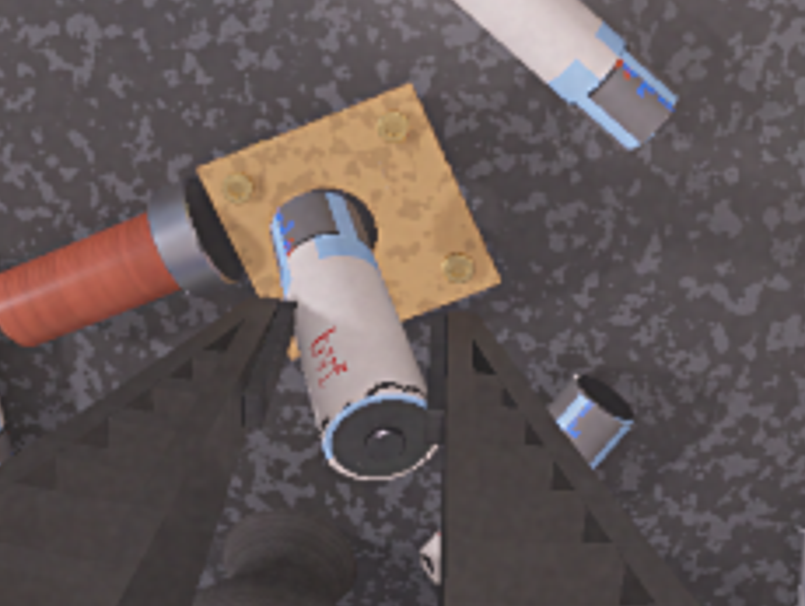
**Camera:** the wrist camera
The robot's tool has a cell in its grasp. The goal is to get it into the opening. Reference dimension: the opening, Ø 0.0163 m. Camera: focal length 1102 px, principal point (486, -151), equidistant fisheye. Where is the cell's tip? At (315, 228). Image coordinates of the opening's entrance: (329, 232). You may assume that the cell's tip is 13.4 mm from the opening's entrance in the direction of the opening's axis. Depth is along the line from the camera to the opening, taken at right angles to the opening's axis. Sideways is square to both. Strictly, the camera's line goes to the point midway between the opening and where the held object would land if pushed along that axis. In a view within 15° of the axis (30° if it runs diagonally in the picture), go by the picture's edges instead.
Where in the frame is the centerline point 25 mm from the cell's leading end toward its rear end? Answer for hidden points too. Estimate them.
(344, 321)
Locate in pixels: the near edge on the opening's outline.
(345, 190)
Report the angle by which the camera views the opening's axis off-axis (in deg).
20
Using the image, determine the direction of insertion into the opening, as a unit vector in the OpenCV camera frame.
[-0.02, 0.02, 1.00]
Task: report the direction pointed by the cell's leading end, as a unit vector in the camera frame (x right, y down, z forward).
[-0.29, -0.21, 0.93]
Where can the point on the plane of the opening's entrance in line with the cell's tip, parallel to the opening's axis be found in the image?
(325, 203)
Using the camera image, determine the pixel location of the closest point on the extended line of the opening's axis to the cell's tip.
(320, 259)
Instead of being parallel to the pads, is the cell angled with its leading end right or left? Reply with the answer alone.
Left
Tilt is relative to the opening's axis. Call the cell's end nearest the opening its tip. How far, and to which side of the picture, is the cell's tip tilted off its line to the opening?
19° to the left
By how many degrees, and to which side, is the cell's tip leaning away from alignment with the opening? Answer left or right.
19 degrees, left
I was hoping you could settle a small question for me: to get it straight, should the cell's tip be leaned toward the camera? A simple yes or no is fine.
No
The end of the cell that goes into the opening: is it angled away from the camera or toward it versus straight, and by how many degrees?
Toward the camera, 7°
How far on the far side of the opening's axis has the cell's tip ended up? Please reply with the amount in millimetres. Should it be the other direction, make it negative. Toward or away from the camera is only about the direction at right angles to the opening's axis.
-4.6
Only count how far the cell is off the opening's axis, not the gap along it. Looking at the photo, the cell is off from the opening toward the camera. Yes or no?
Yes
